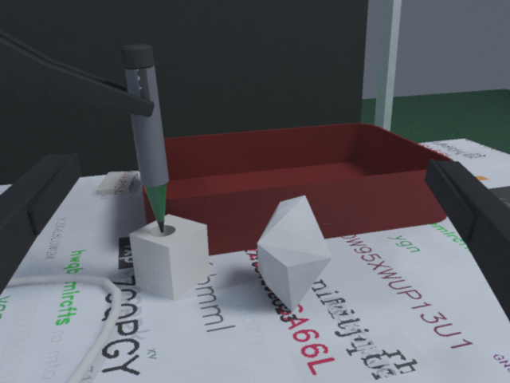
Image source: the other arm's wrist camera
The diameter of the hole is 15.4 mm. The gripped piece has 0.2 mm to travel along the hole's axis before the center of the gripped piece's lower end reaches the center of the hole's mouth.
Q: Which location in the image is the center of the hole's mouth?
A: (162, 230)
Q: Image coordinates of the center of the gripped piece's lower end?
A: (162, 232)
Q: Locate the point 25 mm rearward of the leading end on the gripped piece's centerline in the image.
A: (156, 192)
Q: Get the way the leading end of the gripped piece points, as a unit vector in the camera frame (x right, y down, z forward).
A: [0.04, 0.91, 0.40]
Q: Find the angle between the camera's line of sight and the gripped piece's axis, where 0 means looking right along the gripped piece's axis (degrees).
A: 62
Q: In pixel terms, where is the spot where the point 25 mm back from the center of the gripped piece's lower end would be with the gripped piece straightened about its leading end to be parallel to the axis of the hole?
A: (157, 191)
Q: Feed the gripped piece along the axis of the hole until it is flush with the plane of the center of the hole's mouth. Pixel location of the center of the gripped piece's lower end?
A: (162, 232)
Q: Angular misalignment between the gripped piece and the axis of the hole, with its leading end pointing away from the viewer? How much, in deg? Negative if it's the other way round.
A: +2
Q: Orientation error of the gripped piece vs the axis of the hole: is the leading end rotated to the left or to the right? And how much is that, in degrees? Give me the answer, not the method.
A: 2° right
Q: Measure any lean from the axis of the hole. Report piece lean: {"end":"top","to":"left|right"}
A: {"end":"top","to":"left"}
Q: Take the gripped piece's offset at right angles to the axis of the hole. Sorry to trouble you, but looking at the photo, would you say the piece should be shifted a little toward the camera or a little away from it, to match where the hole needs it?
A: away
